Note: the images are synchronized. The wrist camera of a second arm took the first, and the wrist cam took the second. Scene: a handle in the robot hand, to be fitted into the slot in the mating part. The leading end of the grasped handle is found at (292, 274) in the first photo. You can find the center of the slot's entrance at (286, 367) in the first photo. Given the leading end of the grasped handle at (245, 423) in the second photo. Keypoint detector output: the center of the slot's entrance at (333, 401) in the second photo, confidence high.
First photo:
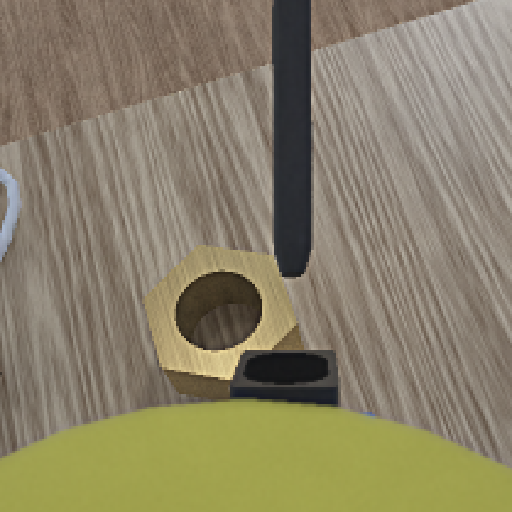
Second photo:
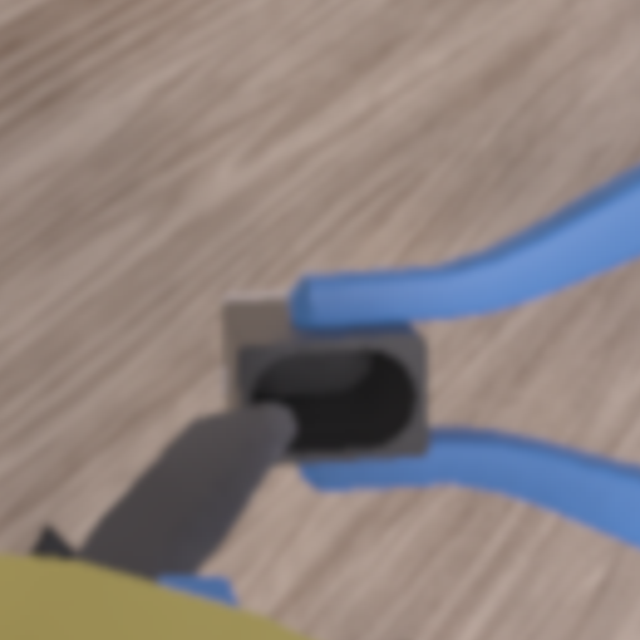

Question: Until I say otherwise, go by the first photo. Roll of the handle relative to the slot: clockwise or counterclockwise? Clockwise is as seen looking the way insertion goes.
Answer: Counterclockwise
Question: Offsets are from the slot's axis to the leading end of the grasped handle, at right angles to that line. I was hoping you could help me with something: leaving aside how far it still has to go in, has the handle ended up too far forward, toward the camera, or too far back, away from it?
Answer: back
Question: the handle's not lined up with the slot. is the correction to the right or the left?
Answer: to the left
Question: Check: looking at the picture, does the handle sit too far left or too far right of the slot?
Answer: Too far right
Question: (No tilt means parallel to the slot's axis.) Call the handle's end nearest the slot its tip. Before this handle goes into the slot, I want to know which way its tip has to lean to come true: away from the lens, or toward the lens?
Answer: Away from the lens
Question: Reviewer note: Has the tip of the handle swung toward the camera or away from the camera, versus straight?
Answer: The tip has swung 14.1° toward the camera.
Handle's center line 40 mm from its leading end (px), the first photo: (291, 19)
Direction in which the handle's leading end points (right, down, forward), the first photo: [0.01, 1.00, -0.04]
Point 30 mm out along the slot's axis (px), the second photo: (369, 462)
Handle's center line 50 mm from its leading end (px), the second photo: (134, 564)
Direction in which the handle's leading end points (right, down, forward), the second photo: [0.30, -0.25, 0.92]
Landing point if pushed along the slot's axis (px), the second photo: (238, 402)
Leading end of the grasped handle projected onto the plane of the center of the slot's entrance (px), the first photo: (293, 350)
